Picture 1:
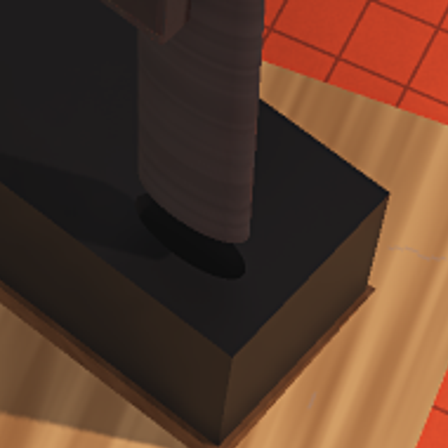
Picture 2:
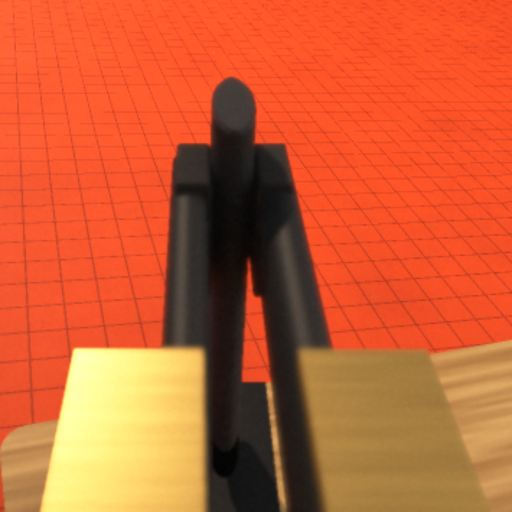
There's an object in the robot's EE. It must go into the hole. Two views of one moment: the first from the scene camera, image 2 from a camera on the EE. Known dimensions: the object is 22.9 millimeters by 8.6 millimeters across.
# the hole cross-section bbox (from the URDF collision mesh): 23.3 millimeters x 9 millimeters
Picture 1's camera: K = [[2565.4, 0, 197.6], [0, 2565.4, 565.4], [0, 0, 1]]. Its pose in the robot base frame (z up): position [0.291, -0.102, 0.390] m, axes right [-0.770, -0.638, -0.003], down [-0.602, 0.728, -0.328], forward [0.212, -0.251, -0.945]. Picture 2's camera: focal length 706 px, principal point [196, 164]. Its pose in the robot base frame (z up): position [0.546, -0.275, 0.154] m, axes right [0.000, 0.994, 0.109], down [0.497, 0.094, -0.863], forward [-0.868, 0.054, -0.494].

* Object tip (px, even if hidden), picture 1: [193, 204]
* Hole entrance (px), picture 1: [190, 236]
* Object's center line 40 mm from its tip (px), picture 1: [198, 56]
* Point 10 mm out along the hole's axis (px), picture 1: [193, 204]
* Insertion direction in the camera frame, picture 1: [-0.07, 0.41, 0.91]
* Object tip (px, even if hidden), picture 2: [223, 414]
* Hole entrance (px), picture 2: [222, 439]
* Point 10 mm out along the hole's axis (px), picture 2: [223, 414]
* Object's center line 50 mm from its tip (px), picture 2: [228, 269]
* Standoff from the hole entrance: 9.9 mm
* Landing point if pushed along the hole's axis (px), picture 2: [222, 440]
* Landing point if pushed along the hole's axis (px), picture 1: [189, 235]
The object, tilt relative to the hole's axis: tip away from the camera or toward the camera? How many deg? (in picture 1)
Toward, 2°
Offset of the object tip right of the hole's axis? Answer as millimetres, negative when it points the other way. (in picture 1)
-0.1
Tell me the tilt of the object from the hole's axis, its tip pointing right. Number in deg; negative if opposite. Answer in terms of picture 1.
3
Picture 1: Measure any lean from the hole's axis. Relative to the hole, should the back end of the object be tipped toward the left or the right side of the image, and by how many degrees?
Toward the right side, 3 degrees
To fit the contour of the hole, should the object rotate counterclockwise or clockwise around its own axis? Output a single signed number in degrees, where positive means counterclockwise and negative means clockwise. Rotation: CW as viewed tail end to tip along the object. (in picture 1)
0
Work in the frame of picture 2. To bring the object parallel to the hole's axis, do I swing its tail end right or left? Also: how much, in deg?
0°
